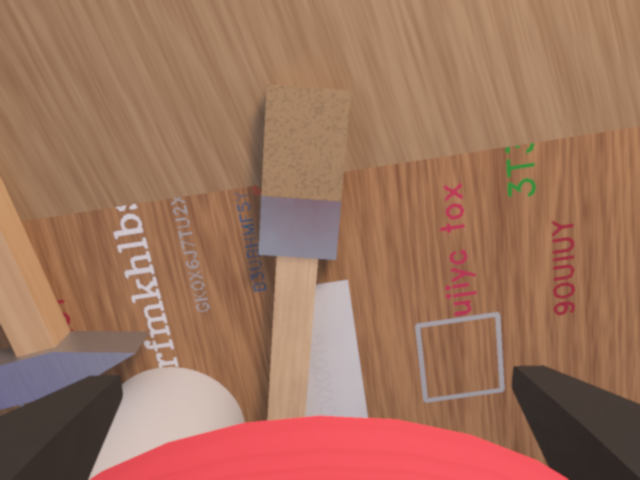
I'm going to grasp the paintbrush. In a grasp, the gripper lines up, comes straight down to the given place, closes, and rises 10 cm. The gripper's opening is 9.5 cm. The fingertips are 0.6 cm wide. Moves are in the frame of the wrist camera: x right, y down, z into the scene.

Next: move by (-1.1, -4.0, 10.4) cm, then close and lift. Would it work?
Yes.
